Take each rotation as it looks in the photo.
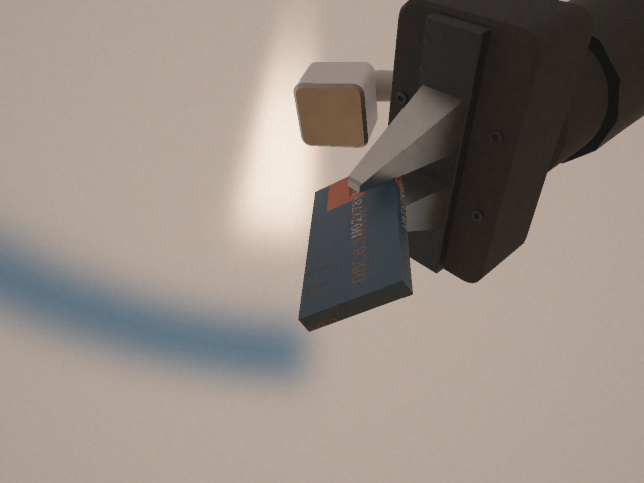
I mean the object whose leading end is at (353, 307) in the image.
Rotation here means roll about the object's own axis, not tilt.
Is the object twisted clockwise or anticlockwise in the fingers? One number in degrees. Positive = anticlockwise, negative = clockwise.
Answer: 32
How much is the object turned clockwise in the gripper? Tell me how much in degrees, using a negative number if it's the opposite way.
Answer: -32
